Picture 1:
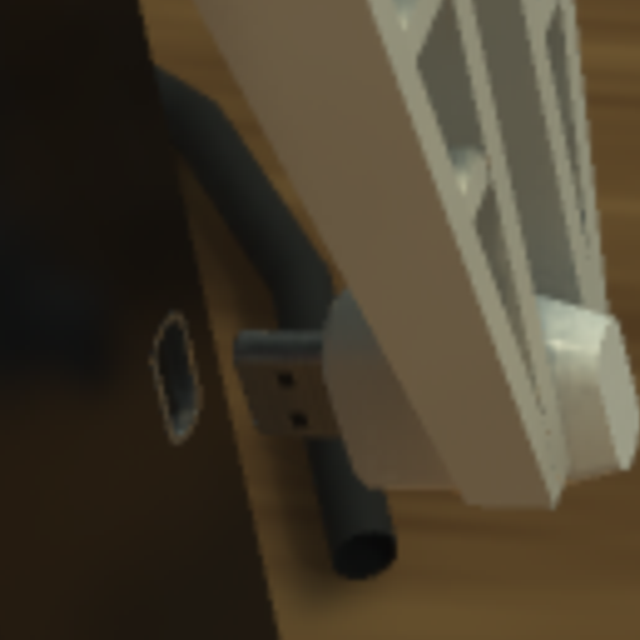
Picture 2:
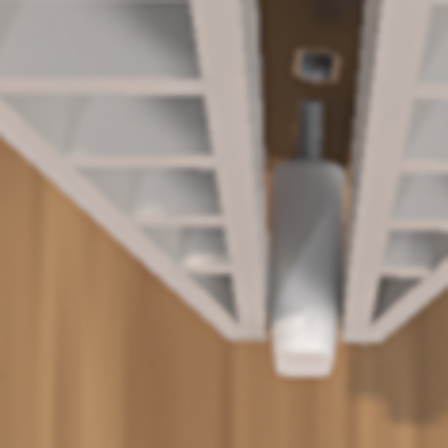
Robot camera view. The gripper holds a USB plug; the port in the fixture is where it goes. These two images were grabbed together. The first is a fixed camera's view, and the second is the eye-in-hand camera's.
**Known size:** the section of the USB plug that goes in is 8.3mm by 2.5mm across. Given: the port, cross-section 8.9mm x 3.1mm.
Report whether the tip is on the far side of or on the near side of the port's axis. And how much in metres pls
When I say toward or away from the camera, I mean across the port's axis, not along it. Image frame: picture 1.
near side, 0.001 m
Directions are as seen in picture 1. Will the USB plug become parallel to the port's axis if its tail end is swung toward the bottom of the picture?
yes
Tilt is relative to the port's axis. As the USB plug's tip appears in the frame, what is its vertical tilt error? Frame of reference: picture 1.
Tip tilted down
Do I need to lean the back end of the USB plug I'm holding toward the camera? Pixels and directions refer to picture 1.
Yes.
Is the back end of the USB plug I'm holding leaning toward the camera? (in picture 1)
No.
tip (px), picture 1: (249,383)
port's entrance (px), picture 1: (176,378)
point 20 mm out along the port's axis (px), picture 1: (463,439)
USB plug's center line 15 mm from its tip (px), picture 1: (475,390)
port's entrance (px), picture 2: (316,65)
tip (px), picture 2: (308,114)
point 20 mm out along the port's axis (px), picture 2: (281,265)
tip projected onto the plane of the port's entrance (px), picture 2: (317,62)
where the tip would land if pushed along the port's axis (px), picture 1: (174,367)
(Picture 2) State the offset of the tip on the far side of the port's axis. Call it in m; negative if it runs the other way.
-0.001
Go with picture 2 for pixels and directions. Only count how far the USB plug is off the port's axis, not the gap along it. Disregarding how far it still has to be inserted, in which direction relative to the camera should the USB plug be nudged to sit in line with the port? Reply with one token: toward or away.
away
